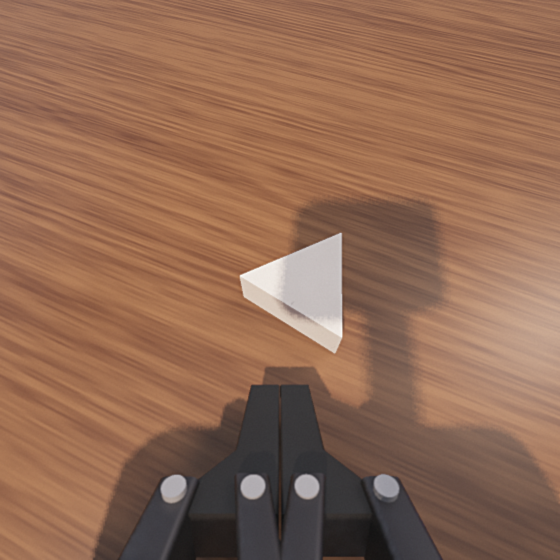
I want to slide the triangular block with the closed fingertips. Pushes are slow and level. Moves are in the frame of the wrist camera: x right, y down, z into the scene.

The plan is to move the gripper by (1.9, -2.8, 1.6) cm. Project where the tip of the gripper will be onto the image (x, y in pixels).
(338, 302)

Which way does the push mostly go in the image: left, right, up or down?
up

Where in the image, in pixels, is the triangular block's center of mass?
(306, 290)

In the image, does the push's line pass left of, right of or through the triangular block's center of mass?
Right of it

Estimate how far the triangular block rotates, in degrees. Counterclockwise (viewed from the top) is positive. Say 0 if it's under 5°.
43
